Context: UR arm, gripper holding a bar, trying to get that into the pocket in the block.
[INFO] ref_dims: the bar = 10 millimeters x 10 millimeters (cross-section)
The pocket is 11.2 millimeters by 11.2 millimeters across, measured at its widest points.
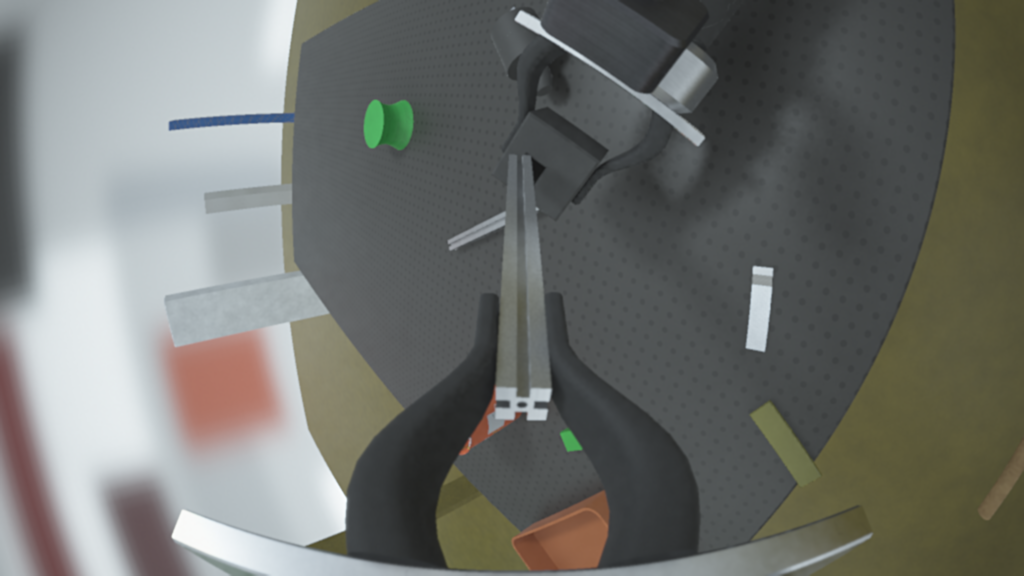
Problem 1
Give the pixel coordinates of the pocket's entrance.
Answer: [530, 170]
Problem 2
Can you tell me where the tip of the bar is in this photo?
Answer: [519, 164]
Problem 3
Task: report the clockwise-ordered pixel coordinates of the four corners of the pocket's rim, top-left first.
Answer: [527, 154], [545, 168], [533, 185], [515, 172]
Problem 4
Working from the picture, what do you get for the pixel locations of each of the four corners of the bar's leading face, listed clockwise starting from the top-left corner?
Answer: [509, 154], [530, 155], [529, 175], [508, 174]
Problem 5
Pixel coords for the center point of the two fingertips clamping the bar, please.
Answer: [521, 307]
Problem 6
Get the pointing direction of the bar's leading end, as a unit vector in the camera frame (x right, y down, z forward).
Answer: [0.01, -0.59, 0.81]
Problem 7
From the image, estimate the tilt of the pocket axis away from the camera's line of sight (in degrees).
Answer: 22°
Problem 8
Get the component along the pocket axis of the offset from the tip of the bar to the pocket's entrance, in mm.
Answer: 8 mm
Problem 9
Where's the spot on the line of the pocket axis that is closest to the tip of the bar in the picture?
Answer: [525, 174]
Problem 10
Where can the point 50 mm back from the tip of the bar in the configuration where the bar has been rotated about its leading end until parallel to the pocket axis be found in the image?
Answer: [474, 195]
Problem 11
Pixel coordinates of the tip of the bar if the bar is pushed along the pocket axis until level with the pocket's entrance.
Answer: [524, 161]
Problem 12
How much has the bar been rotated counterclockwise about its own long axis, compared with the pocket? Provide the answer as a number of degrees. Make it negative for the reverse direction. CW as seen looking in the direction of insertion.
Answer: 28
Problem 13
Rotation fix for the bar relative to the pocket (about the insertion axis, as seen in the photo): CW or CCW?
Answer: CW
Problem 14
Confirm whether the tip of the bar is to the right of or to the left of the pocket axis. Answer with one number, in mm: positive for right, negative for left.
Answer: -3
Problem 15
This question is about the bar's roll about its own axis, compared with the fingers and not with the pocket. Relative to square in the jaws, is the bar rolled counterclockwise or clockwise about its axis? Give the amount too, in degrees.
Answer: clockwise, 4°
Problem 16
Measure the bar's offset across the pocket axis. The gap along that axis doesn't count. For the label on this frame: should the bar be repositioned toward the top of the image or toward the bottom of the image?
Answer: Bottom
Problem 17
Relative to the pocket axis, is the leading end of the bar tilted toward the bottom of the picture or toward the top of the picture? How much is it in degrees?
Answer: up, 5°
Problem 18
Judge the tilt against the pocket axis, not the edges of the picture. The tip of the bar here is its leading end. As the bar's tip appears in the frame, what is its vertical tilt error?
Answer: Tip tilted up
